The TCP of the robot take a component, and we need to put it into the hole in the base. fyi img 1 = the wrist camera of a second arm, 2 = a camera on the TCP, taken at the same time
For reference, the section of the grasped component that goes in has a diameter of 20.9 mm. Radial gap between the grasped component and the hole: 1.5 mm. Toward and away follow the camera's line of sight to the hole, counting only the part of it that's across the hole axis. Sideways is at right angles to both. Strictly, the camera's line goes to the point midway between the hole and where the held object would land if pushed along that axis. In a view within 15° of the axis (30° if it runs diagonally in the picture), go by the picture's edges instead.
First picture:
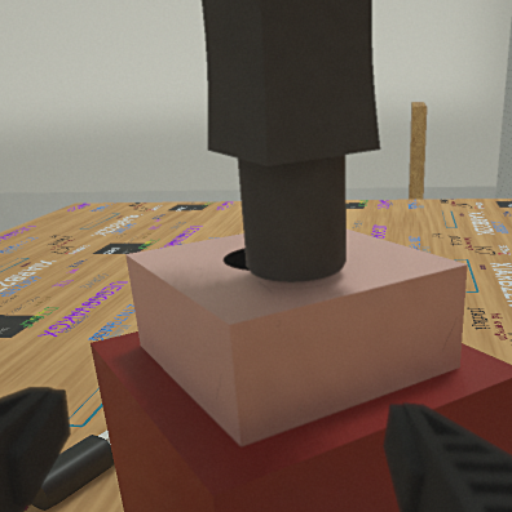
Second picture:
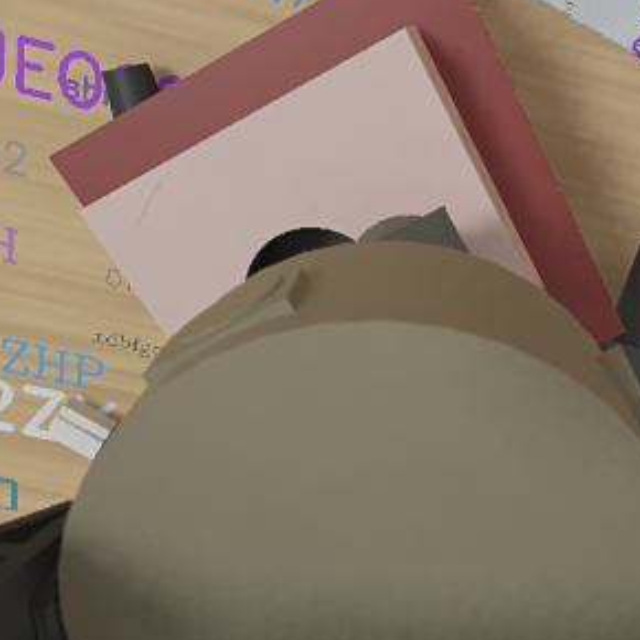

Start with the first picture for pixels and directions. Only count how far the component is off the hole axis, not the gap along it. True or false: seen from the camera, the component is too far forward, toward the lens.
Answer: True
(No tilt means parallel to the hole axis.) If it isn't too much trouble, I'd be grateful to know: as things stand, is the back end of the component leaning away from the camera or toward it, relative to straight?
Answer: Toward
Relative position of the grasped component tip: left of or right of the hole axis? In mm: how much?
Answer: Right, 4.8 mm
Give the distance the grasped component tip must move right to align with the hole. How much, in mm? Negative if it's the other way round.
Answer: -4.8
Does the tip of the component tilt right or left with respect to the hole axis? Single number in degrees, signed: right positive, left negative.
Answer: 0
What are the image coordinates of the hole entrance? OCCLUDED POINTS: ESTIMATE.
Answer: [274, 256]
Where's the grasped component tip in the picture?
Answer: [296, 265]
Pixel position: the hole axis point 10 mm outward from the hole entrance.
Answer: [271, 213]
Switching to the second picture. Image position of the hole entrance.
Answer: [317, 299]
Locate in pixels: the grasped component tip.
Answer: [411, 278]
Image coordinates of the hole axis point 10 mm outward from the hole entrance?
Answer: [307, 318]
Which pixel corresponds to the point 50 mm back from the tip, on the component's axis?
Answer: [401, 402]
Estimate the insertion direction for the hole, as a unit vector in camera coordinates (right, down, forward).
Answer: [-0.03, -0.44, 0.90]
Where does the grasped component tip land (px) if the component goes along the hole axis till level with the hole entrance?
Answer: [411, 275]
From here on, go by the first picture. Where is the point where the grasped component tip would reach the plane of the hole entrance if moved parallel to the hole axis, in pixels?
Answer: [297, 275]
